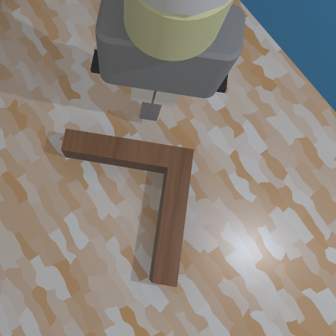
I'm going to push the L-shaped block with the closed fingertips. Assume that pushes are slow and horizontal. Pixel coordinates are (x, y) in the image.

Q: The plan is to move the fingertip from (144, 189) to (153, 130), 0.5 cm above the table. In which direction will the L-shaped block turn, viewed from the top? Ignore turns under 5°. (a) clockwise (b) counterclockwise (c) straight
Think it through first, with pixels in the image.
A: In the image, it goes mostly up.
The center of mass is at (145, 185).
The push's line passes through the center of mass.
Pushing up, through the center of mass, slides it with almost no turn.
Answer: c
